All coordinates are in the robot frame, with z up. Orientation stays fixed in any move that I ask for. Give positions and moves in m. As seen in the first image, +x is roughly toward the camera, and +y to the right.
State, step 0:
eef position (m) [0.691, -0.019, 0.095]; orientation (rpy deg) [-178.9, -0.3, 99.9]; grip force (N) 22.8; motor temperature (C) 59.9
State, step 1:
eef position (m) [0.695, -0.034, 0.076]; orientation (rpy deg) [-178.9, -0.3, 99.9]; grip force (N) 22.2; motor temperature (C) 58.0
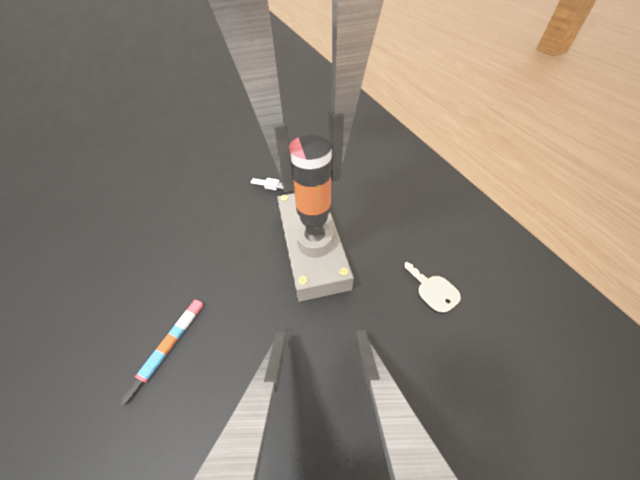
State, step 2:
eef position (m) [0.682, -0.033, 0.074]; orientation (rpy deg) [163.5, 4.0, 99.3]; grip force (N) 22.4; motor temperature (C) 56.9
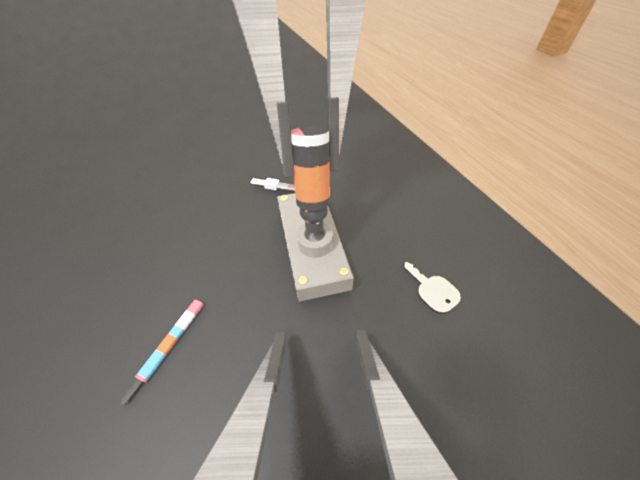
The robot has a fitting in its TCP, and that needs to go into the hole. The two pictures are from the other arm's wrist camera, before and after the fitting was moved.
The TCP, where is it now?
[0.682, -0.033, 0.074]

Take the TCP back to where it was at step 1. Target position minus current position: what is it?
[0.013, -0.001, 0.002]
